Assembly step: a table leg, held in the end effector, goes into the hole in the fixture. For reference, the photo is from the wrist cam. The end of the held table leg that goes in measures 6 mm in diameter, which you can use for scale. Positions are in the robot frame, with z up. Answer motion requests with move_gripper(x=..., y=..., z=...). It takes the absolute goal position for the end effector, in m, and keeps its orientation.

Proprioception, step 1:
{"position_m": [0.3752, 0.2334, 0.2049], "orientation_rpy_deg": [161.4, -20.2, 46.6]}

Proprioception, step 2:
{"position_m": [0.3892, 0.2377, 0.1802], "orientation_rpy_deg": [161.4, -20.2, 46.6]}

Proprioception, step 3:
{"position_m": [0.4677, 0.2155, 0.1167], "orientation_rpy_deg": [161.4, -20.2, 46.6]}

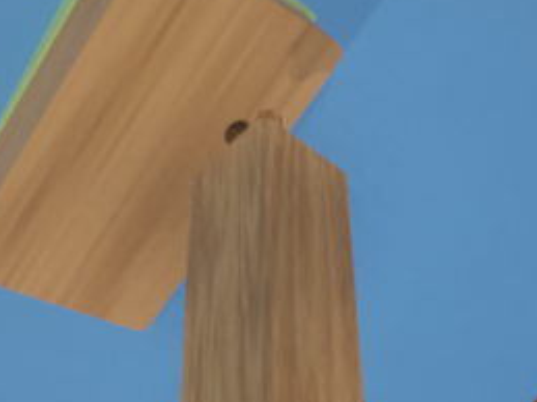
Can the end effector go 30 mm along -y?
move_gripper(x=0.4677, y=0.1855, z=0.1167)
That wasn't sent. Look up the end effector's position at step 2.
[0.3892, 0.2377, 0.1802]
